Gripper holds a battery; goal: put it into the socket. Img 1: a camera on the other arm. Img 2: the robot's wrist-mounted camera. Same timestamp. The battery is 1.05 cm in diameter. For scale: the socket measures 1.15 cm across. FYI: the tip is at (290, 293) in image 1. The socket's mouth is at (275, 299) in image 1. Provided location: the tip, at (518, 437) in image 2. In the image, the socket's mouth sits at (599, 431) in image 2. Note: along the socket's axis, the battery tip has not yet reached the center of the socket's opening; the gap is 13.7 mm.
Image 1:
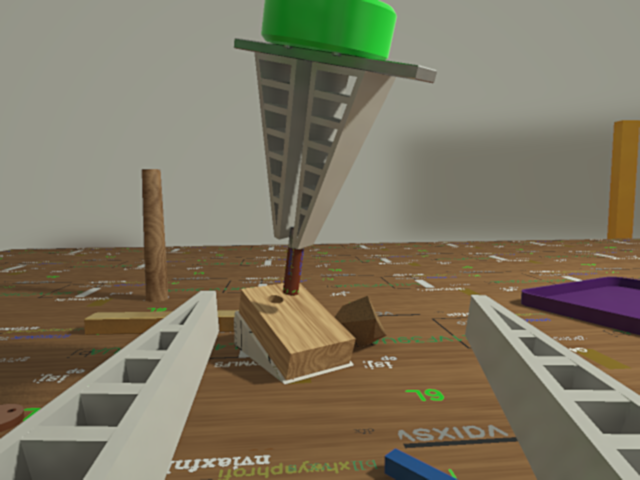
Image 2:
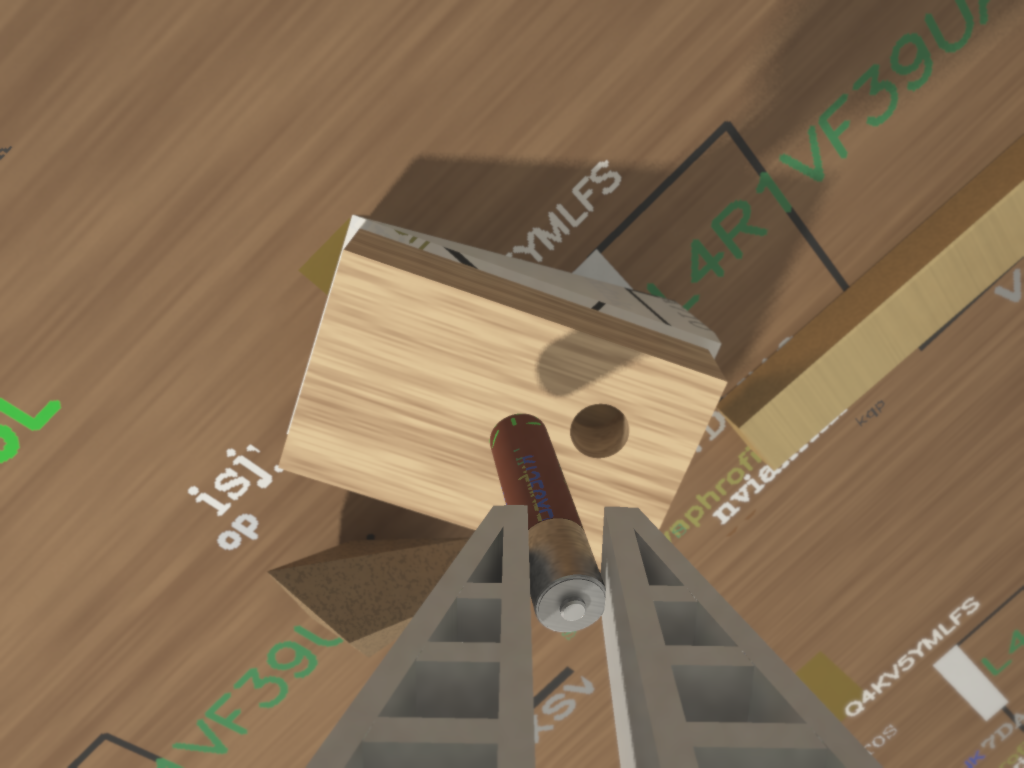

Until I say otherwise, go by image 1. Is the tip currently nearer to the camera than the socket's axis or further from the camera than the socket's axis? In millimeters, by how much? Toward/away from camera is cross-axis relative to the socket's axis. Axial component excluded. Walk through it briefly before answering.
Image 1: tip at (290, 293), socket at (275, 299)
Image 2: tip at (518, 437), socket at (599, 431)
Let g be the gap along the axis, d the offset away from image 1's camera, and s the offset to the right in image 1
s ≈ 9.2 mm
In image 1 it looks 4.9 mm out along the axis: 0.86 g + 0.5 d - 0.01 s = 4.9
In image 2 it looks -1.7 mm out along the axis: 0.41 g + 0.82 d + 0.41 s = -1.7
Solving: g = 13.7 mm, d = -13.5 mm
So: nearer, 13.5 mm

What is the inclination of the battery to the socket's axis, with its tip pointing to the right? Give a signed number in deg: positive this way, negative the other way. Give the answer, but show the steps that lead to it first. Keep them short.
Tip at (290, 293)
30 mm back along its center line: (295, 248)
If it were straight, that would be at (297, 251)
The difference has a component of 1.6 px to the left
At about 1.58 px/mm, that's 1.6 / 1.58 = 1.0 mm
Its rear end leans asin(1.0 / 30) = 2° that way, so its tip points to the right
So: 2

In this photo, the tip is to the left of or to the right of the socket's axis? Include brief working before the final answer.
Tip at (290, 293), socket at (275, 299)
Gap along the axis ≈ 13.7 mm
Pushed straight in, it lands at (287, 311)
Its miss has a component of 13.7 px to the right
Scale that way ≈ 1.48 px/mm
Offset = 13.7 / 1.48 = 9.3 mm
So: right

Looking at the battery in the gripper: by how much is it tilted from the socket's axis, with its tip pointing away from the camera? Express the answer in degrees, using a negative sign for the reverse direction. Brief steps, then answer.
Tip at (290, 293)
30 mm back along its center line: (295, 248)
If it were straight, that would be at (297, 251)
The difference has a component of 4.2 px further from the camera
At about 0.63 px/mm, that's 4.2 / 0.63 = 6.7 mm
Its rear end leans asin(6.7 / 30) = 13° that way, so its tip points nearer to the camera
So: -13
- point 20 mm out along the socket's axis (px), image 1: (279, 273)
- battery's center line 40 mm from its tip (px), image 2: (566, 586)
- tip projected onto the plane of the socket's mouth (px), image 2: (518, 408)
